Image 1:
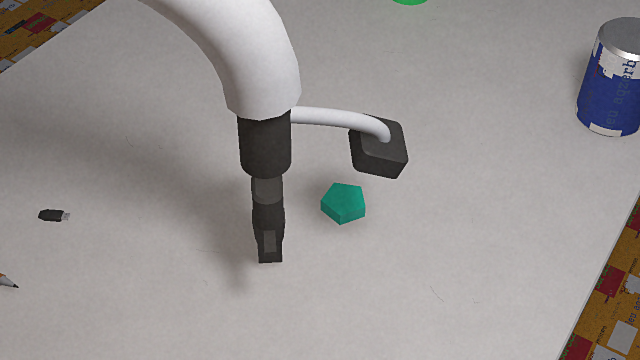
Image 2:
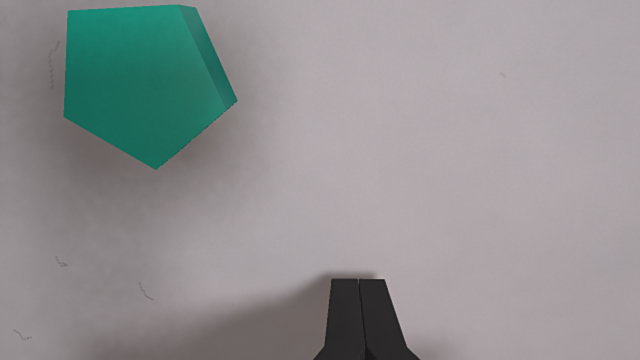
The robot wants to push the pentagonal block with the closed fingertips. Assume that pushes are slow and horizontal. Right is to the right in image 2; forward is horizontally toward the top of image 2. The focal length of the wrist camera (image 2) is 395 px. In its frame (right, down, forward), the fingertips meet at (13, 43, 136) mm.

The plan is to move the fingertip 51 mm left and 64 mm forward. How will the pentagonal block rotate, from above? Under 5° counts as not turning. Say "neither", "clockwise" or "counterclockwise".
neither

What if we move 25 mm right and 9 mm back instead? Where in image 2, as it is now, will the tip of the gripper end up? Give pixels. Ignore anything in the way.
(429, 328)
